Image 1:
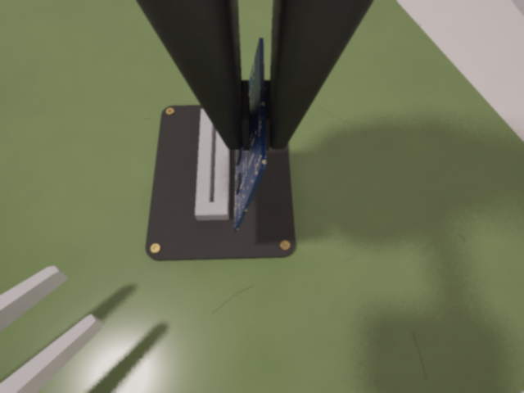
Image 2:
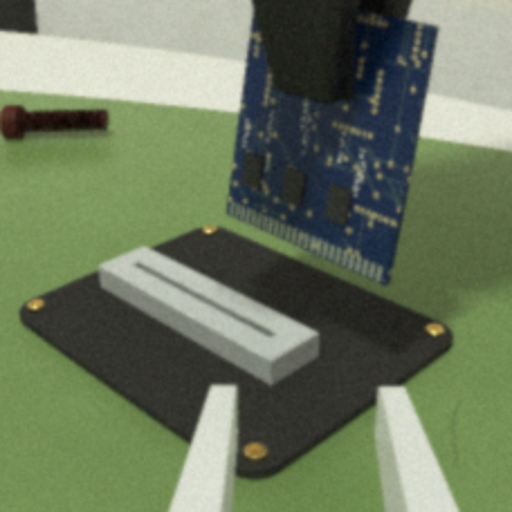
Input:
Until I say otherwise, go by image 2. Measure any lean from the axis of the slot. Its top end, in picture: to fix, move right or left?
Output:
left
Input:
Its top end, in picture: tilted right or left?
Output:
right
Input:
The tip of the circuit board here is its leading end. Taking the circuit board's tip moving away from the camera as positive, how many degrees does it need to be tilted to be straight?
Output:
7°
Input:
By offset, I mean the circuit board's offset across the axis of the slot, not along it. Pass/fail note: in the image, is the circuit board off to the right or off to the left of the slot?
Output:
Off to the right
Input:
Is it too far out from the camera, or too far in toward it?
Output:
Too far in toward the camera, 6.8 mm.
